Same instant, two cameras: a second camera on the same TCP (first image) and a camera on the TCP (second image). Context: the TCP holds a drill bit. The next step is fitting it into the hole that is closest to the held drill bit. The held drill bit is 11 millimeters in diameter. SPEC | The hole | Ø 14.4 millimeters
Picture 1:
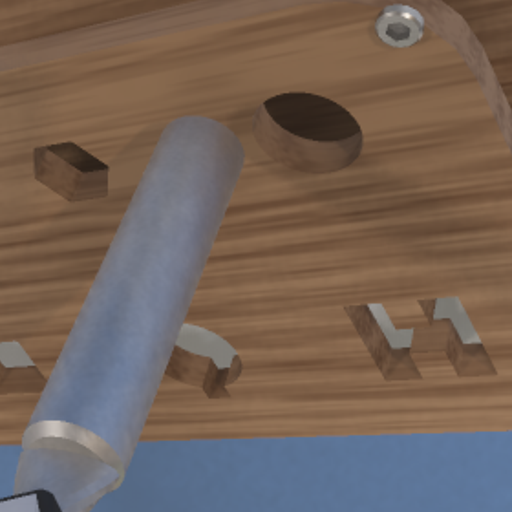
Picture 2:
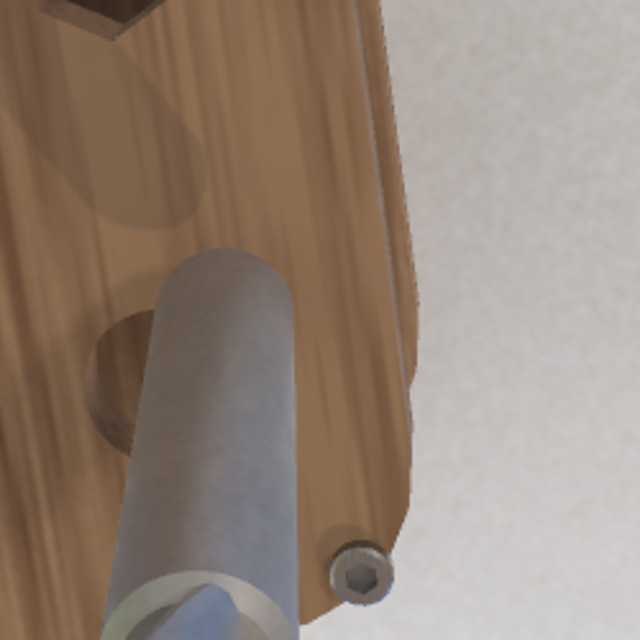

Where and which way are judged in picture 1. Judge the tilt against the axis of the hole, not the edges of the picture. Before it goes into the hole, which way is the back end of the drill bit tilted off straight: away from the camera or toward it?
The back end is tilted 5° toward the camera.
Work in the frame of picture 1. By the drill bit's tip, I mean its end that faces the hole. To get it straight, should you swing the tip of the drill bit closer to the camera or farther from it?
closer
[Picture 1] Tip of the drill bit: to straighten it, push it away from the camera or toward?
Toward
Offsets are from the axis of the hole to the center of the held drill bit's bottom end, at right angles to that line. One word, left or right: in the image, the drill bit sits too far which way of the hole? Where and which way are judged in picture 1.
left
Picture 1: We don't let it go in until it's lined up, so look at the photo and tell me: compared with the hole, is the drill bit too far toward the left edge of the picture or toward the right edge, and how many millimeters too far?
Toward the left edge, 12 mm
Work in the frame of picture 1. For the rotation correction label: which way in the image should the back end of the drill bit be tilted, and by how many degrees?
Right, 2°
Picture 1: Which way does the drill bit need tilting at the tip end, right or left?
Left
